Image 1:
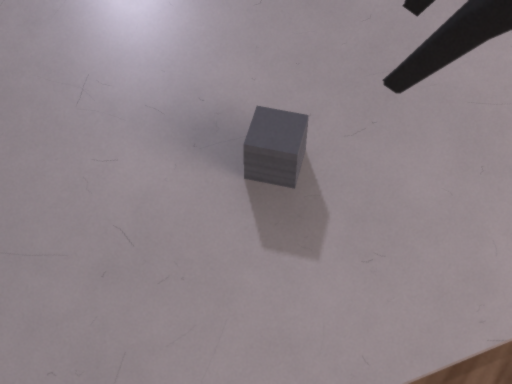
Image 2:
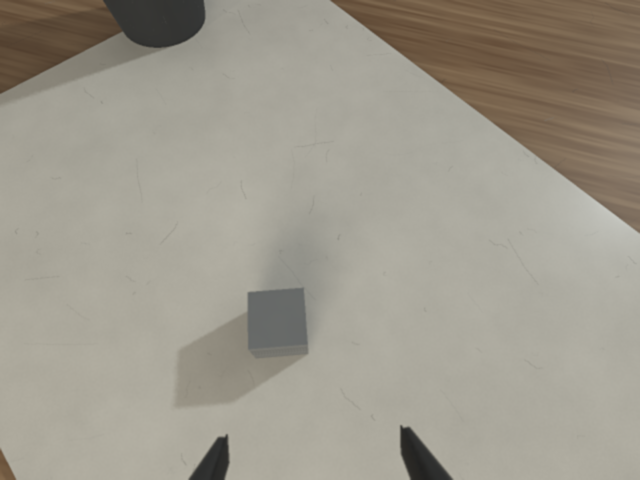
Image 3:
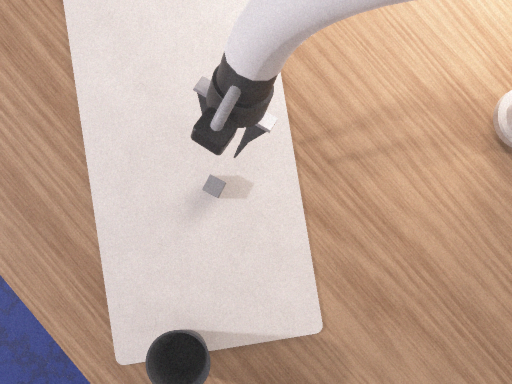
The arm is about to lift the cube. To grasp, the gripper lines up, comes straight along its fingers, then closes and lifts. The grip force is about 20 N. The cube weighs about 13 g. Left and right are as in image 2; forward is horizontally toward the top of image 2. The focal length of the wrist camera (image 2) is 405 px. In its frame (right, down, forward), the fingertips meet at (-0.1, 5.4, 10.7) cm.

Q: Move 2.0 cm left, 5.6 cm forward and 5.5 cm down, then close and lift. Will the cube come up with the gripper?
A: Yes.

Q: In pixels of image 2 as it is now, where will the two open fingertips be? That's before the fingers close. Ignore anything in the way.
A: (220, 298) and (321, 294)

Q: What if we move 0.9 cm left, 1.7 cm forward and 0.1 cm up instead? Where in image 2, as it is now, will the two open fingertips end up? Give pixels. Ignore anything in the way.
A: (201, 377) and (364, 369)

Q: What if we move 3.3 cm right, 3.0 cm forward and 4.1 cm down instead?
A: (341, 354) and (457, 348)

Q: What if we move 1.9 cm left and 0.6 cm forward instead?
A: (160, 423) and (329, 415)

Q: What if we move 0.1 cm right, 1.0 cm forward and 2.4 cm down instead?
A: (250, 408) and (387, 401)
